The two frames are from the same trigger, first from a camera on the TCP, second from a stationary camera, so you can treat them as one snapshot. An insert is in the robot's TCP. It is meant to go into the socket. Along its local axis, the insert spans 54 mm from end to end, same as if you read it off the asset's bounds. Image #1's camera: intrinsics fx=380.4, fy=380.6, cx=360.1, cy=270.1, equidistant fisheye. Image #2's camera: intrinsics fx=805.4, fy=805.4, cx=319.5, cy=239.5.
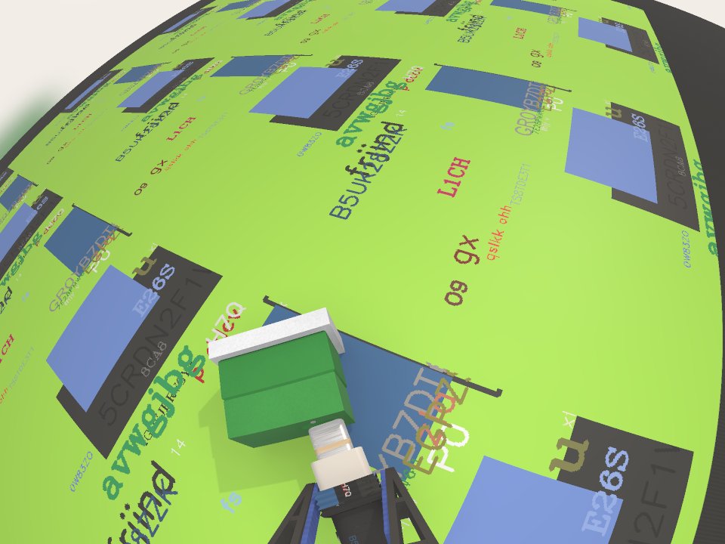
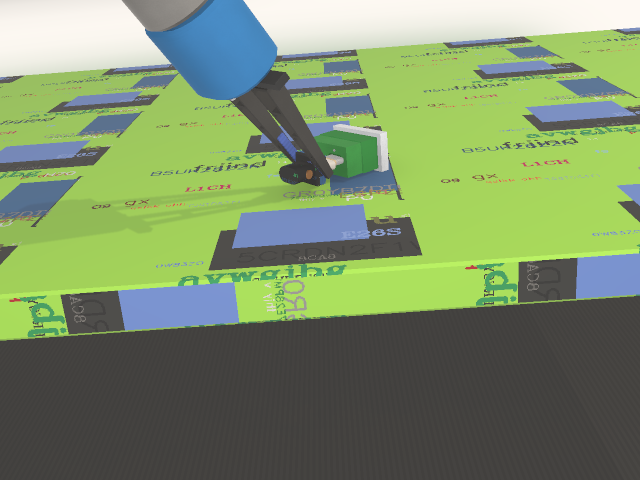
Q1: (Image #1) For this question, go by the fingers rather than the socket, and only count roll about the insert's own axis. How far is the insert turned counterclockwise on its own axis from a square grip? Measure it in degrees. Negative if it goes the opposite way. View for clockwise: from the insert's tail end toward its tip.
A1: -5
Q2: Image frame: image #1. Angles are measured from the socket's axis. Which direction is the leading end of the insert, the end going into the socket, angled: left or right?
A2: left
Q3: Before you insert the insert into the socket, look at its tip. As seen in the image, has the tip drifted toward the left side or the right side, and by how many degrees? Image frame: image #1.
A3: The left side, 5 degrees
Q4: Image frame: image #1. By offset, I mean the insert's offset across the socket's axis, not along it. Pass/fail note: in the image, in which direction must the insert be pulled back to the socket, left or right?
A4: Left
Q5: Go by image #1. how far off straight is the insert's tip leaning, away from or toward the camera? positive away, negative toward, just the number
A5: +3°
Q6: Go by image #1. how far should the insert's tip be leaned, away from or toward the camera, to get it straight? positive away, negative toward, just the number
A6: -3°
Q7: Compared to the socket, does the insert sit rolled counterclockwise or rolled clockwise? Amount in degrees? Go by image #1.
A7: clockwise, 6°
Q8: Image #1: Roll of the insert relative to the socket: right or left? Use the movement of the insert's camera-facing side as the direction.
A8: right
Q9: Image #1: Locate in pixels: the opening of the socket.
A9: [316, 424]
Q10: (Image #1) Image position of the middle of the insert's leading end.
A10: [325, 424]
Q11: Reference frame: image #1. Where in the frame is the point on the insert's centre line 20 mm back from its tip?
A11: [342, 471]
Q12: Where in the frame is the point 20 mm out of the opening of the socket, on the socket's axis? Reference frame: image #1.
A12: [328, 473]
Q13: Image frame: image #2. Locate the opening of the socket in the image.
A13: [334, 157]
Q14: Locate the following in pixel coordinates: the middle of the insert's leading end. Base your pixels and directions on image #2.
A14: [336, 158]
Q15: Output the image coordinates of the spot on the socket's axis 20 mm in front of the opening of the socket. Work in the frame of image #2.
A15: [315, 163]
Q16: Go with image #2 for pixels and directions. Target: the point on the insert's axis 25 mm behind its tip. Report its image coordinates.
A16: [315, 166]
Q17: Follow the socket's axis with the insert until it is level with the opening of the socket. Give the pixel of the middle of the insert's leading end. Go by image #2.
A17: [337, 158]
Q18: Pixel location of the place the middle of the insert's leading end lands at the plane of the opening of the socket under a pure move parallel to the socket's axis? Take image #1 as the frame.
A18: [324, 422]
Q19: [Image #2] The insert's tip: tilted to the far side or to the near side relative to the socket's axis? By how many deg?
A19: far side, 6°
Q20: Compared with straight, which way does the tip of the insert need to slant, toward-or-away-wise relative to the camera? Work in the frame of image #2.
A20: Toward the camera
